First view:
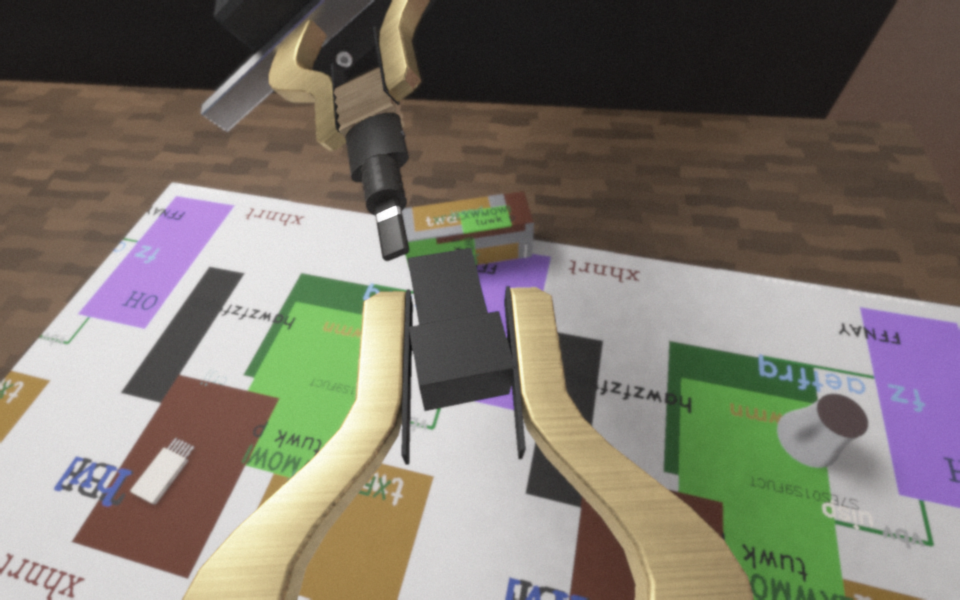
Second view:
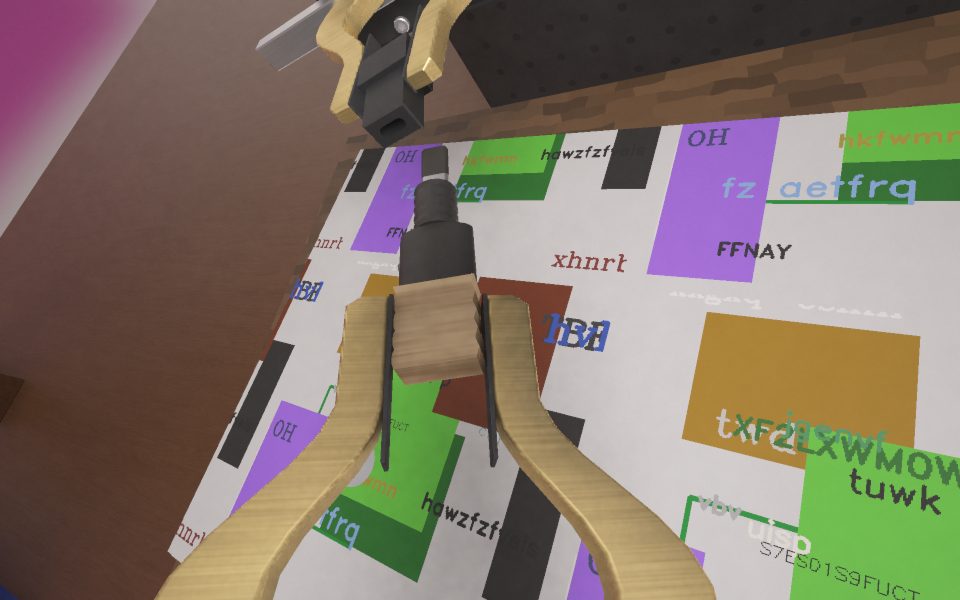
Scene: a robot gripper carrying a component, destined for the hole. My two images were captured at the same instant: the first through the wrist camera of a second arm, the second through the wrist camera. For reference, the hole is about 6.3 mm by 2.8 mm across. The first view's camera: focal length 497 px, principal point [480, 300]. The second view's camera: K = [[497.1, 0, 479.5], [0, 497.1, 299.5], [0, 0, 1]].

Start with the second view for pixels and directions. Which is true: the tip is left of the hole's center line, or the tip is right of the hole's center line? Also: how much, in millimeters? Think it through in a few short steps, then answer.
Tip at [434, 150], hole at [393, 127]
Gap along the axis ≈ 7.4 mm
Pushed straight in, it lands at [434, 128]
Its miss has a component of 41.5 px right
Scale that way ≈ 4.67 px/mm
Offset = 41.5 / 4.67 = 8.9 mm
=> right, 8.9 mm
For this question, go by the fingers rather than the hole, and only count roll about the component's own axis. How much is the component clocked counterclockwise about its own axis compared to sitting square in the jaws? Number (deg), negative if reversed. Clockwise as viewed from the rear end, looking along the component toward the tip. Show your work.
Across its tip, its midline runs from [421, 153] to [447, 148]
Square in the fingers, that would run from [421, 150] to [448, 150]
So it's rolled about 14° counterclockwise
=> 14
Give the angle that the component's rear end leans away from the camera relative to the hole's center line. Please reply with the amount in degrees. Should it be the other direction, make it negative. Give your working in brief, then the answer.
Tip at [434, 150]
50 mm back along its center line: [439, 364]
If it were straight, that would be at [437, 367]
The difference has a component of 3.5 px closer to the camera
At about 2.96 px/mm, that's 3.5 / 2.96 = 1.2 mm
Its rear end leans asin(1.2 / 50) = 1° that way, so its tip points farther from the camera
=> -1
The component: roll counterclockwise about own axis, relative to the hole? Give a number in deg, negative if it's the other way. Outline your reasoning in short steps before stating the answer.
Across its tip, its midline runs from [421, 153] to [447, 148]
Matched to the hole, that would run from [423, 156] to [445, 144]
So it's rolled about 20° clockwise
=> -20
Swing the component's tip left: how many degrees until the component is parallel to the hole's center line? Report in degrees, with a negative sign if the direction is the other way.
0
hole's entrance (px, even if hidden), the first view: [440, 264]
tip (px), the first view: [396, 254]
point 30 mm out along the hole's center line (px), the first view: [415, 148]
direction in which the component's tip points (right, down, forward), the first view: [0.23, 0.84, -0.50]
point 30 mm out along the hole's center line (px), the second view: [386, 232]
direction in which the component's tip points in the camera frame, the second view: [-0.07, -0.82, 0.57]
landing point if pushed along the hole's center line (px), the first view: [401, 287]
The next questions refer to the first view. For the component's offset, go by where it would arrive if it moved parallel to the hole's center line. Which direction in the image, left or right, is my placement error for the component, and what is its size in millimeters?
Left, 7.5 mm
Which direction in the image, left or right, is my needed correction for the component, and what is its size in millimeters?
Right, 7.5 mm
